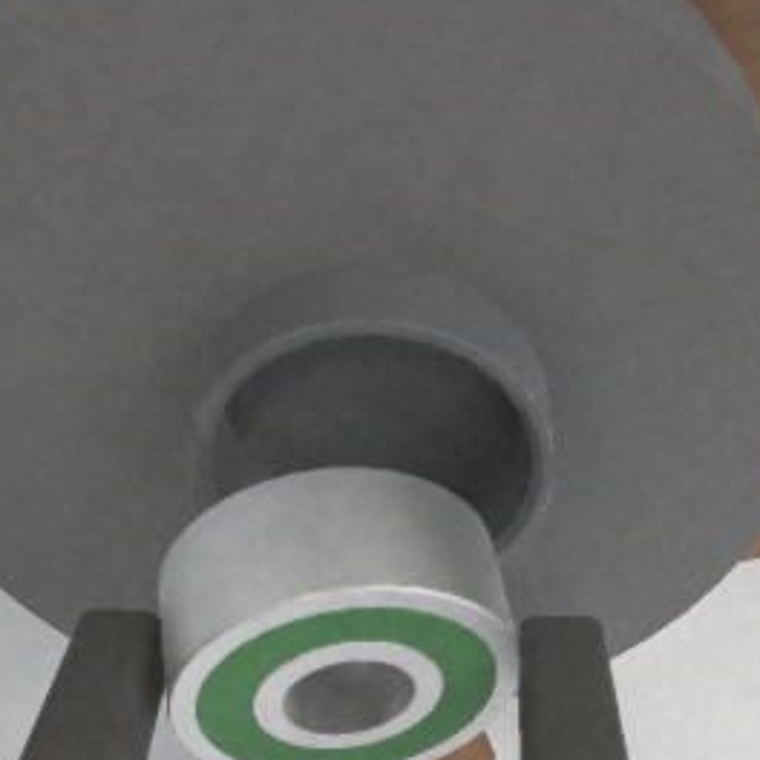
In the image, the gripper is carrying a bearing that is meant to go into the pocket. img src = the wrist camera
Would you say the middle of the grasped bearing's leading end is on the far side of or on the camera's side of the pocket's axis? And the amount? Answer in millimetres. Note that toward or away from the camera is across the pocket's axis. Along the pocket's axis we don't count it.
Far side, 3.8 mm

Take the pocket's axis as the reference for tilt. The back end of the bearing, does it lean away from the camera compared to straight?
Yes

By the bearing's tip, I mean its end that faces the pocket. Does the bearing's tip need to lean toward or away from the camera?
It needs to lean away from the camera.

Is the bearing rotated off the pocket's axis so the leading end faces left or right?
Left

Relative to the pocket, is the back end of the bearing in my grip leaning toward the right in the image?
Yes

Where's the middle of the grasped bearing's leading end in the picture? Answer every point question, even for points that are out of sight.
[330, 585]

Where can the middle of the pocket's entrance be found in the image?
[373, 478]

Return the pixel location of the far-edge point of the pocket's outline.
[368, 588]

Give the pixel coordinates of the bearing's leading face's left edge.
[159, 601]

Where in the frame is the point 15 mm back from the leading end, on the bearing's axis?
[347, 690]

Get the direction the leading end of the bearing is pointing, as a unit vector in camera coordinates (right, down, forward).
[-0.19, -0.83, 0.53]

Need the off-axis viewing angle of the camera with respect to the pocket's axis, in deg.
42 deg

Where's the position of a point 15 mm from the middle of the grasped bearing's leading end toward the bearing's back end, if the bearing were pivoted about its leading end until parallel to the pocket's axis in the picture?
[325, 684]

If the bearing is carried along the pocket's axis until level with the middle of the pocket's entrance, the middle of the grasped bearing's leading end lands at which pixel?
[333, 499]
